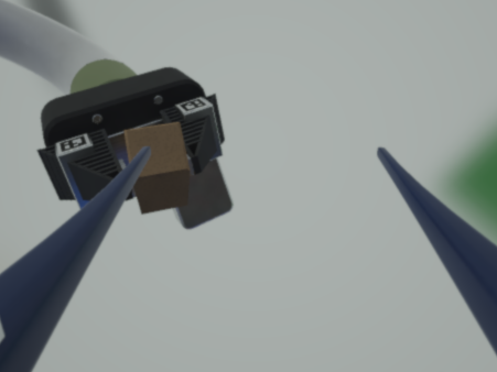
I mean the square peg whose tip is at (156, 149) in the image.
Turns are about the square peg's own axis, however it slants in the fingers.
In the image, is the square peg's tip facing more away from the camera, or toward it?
Toward

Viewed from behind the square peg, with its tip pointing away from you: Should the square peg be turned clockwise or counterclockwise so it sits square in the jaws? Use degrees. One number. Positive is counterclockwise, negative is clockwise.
-12
